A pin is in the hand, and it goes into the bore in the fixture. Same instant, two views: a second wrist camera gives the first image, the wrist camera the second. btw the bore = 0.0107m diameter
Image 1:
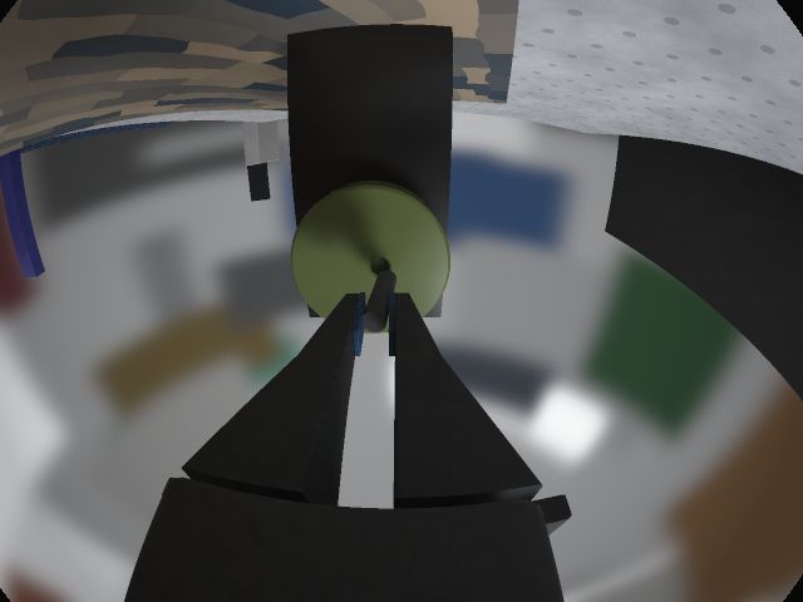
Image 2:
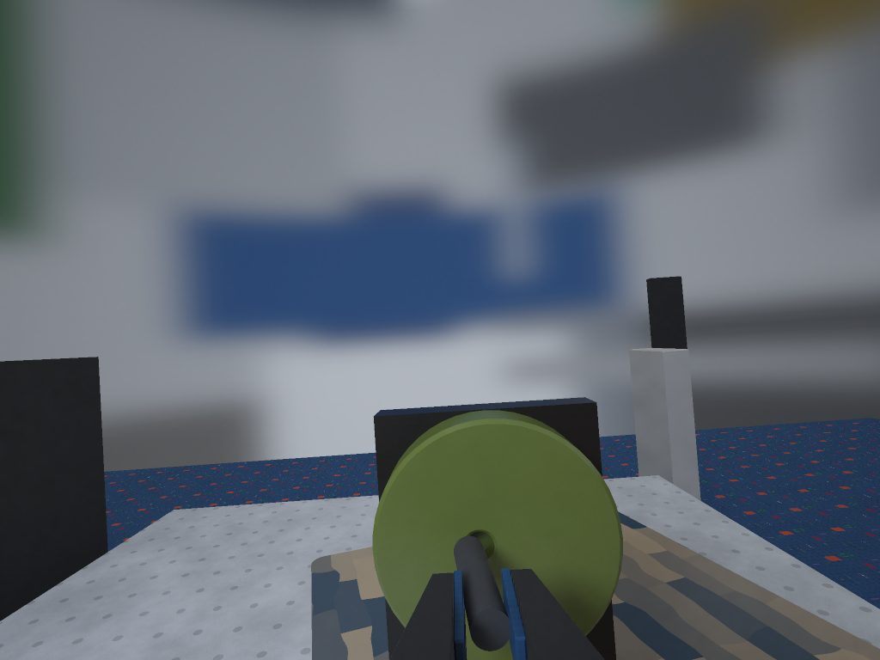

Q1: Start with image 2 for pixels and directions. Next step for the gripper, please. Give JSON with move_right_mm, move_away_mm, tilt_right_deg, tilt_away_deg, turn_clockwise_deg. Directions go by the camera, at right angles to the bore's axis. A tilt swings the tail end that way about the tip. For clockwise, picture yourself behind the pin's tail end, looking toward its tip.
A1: {"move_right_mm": 4.1, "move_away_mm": 3.2, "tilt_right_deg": -6, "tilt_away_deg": 0, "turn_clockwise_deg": 0}
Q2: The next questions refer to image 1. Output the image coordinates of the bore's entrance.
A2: [379, 267]
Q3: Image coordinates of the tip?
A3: [387, 278]
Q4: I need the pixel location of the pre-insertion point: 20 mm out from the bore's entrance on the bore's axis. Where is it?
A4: [377, 283]
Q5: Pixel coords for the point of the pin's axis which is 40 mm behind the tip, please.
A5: [374, 319]
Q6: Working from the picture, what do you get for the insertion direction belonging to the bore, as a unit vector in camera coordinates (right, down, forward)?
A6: [0.00, -0.50, 0.86]
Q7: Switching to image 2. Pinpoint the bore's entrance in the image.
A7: [480, 547]
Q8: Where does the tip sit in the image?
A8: [468, 551]
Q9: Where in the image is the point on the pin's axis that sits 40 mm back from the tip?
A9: [489, 625]
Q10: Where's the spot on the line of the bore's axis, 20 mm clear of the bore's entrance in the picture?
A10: [483, 577]
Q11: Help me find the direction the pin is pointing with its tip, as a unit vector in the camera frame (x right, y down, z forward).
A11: [-0.07, 0.03, 1.00]
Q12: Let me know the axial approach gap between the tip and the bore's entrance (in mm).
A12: 9 mm
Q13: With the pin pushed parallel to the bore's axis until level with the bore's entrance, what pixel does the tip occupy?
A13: [468, 539]
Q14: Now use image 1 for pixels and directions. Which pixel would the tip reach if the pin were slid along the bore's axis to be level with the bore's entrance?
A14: [387, 272]
